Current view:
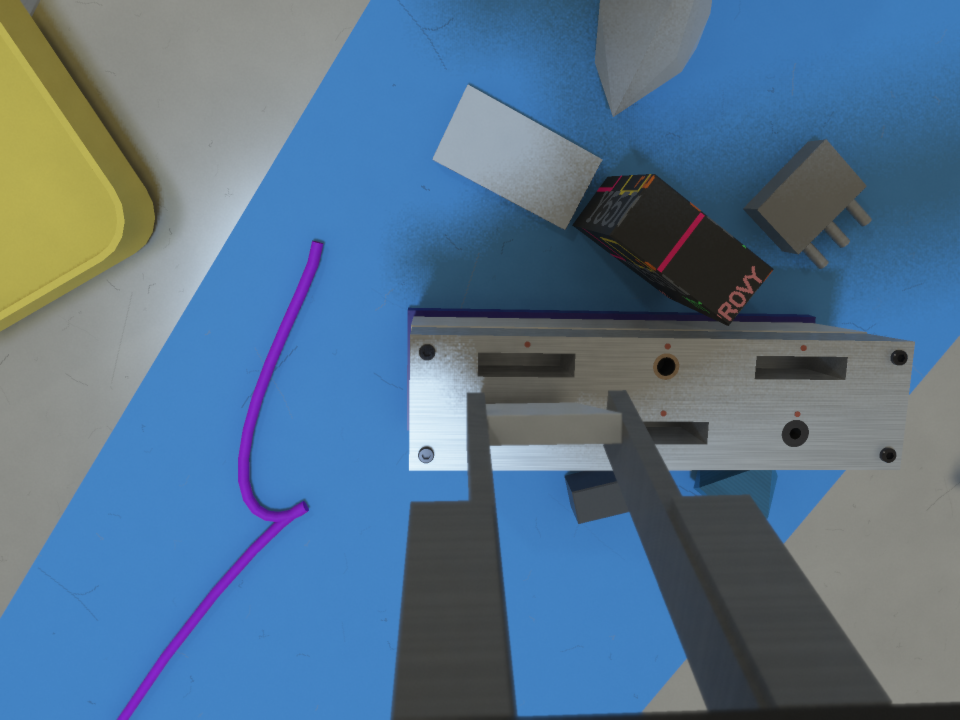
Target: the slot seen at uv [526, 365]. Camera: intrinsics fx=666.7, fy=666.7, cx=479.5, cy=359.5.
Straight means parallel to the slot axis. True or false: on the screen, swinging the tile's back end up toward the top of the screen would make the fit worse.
True

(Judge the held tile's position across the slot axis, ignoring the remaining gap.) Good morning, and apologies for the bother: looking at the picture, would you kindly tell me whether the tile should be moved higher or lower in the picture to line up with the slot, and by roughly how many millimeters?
Higher, by 14.6 mm

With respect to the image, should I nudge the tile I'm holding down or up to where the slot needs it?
up

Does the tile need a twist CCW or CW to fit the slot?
It needs a 2° twist CW.

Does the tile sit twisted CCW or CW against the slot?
It sits twisted 2° CCW.
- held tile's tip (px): (526, 414)
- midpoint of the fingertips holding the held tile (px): (544, 417)
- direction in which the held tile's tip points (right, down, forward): [-0.04, 0.02, 1.00]
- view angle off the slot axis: 12°
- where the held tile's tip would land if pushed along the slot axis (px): (523, 409)
